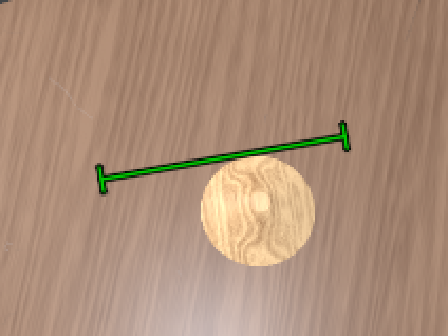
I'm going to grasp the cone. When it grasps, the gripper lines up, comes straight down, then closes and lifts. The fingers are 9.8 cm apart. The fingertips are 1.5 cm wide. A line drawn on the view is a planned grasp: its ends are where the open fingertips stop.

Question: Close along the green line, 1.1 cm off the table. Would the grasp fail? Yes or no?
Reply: Yes
